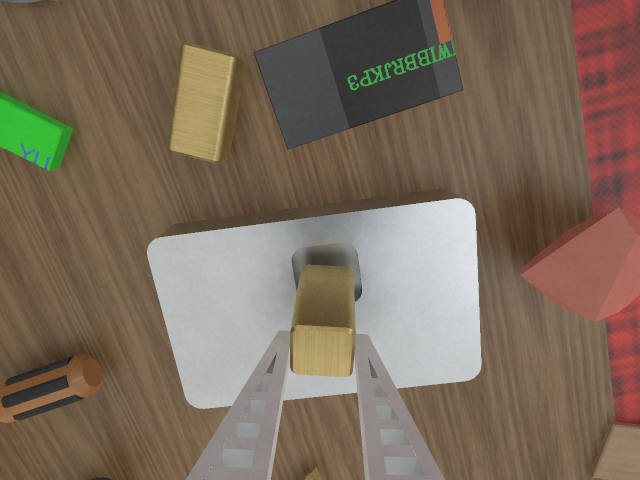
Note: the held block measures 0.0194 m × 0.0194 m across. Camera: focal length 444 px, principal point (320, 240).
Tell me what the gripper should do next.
Swing the held block's rear end 10° closer to the camera, pivoting on its leading end. Twist it 10° counterclockwise, as seen from its rear end. Shift the held block 3.5 mm closer to the camera. Then guide it straight in.
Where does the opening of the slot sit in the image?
(327, 276)
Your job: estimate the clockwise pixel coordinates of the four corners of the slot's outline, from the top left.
(289, 249), (356, 240), (363, 302), (299, 309)
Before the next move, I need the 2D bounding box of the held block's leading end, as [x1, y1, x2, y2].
[302, 265, 351, 307]
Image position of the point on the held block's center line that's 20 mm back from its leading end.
(324, 320)
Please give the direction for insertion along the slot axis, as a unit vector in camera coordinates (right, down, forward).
[0.02, -0.30, 0.96]
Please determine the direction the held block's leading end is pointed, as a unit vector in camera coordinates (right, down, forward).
[0.05, -0.46, 0.88]
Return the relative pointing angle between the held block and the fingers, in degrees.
11
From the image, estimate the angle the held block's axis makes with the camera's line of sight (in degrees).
34
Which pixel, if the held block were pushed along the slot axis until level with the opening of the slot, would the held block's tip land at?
(326, 284)
